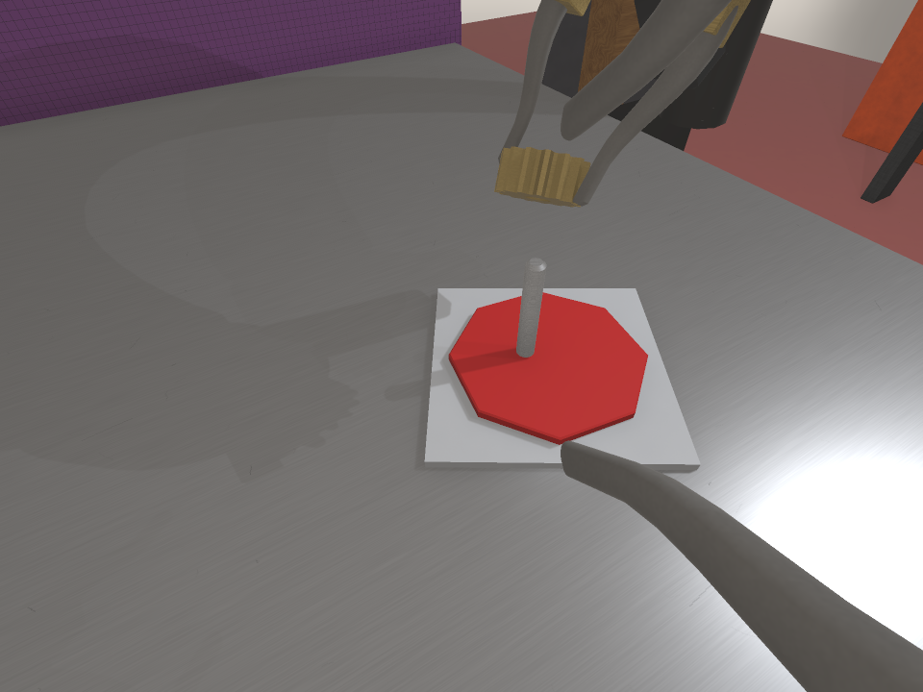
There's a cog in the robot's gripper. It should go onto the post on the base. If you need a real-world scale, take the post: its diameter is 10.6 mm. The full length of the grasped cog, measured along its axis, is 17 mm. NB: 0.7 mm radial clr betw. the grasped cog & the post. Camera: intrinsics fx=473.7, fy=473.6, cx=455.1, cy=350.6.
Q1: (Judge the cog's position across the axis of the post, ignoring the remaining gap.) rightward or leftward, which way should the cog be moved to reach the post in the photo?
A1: rightward

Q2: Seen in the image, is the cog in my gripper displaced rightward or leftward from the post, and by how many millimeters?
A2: Leftward, 2.9 mm

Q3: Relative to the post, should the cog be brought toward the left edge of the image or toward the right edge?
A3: It should be brought toward the right edge.

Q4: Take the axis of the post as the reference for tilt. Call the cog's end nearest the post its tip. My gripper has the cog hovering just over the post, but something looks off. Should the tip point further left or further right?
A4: Further right.

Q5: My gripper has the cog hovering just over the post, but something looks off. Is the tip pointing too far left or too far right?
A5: Too far left.

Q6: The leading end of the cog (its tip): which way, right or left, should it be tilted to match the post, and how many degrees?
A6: Right, 6°

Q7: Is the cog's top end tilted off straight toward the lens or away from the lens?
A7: Away from the lens, 33 degrees.

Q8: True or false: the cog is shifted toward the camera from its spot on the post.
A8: True
